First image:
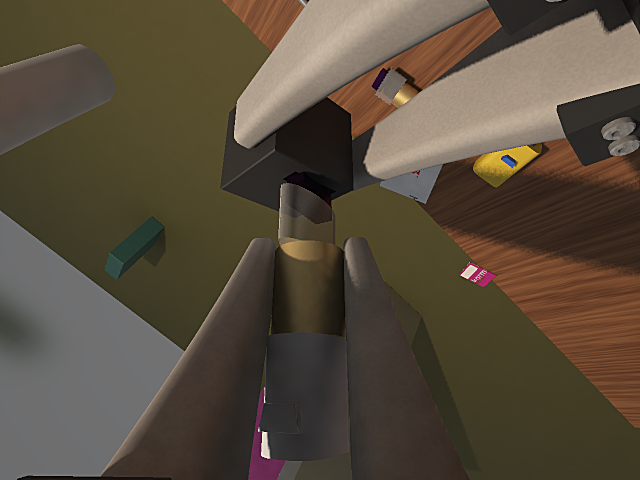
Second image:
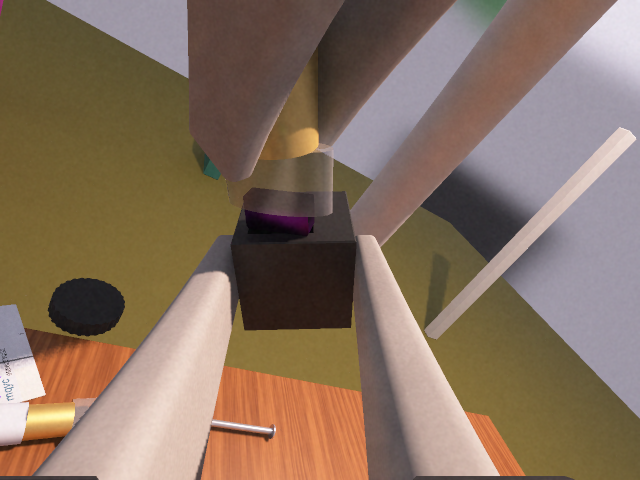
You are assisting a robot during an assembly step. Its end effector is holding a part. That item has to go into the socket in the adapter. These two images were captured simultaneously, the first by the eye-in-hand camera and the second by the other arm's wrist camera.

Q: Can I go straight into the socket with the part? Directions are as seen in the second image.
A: No. Roll the part 16.0° counterclockwise, as seen from its rear end. Then push it straight in.
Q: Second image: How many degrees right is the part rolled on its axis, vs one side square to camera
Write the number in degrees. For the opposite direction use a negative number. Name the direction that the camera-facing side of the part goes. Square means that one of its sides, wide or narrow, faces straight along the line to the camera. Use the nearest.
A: -21.4
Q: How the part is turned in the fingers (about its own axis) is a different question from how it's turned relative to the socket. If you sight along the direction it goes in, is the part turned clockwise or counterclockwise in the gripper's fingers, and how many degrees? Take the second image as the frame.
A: Counterclockwise, 28.4 degrees
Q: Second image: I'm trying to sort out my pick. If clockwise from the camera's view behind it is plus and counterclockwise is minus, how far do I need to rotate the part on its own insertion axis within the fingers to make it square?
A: 28.4°
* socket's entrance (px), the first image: [310, 185]
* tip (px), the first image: [310, 186]
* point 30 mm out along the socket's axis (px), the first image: [309, 276]
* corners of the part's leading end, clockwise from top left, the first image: [288, 176], [304, 171], [330, 194], [316, 198]
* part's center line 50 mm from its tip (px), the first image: [308, 349]
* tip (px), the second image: [280, 226]
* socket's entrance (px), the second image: [281, 227]
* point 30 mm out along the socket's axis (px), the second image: [273, 113]
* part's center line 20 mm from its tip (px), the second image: [275, 155]
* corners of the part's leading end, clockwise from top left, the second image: [256, 218], [312, 225], [307, 236], [248, 228]
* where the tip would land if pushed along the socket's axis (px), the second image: [280, 227]
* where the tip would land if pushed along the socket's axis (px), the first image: [310, 185]
